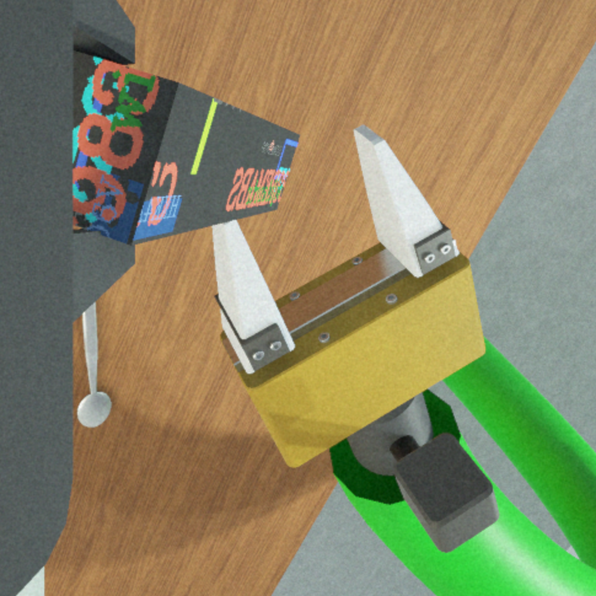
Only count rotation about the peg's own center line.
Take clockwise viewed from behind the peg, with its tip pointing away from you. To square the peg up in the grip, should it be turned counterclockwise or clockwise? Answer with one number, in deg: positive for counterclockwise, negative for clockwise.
18
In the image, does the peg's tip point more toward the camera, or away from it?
away
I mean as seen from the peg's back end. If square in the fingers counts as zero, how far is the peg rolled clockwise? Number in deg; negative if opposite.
18
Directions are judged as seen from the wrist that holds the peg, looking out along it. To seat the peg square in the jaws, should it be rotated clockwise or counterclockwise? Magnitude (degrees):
counterclockwise, 18 degrees
